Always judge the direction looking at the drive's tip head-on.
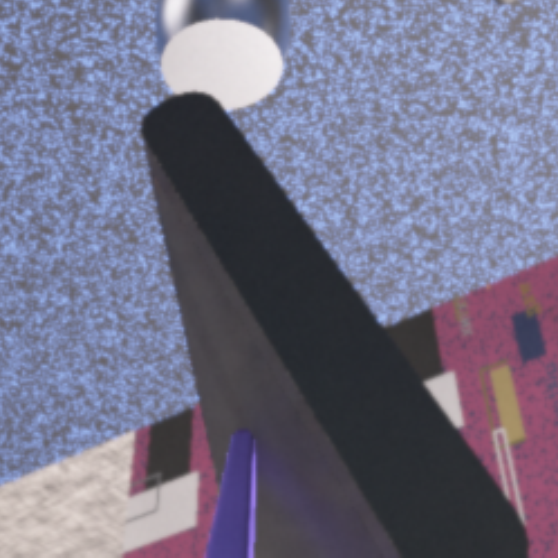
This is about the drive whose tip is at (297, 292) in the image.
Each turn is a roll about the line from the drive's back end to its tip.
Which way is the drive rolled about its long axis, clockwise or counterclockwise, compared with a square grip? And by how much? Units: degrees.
31.4° counterclockwise
